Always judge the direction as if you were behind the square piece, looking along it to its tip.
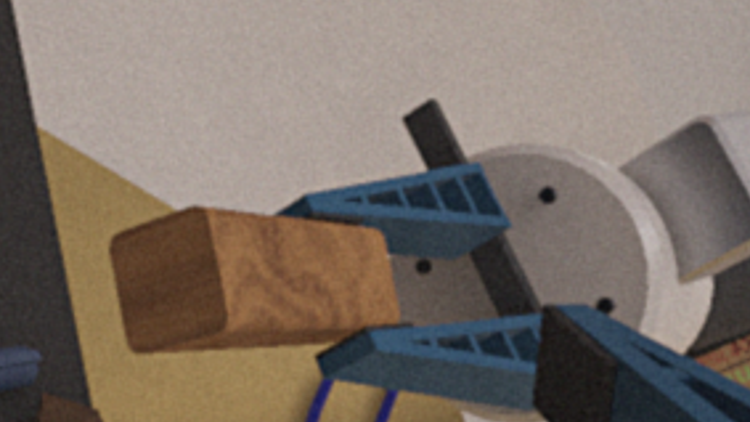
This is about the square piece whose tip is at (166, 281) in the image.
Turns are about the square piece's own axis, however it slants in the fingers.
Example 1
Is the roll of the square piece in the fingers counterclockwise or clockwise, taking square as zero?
counterclockwise
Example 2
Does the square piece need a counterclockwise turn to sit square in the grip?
no
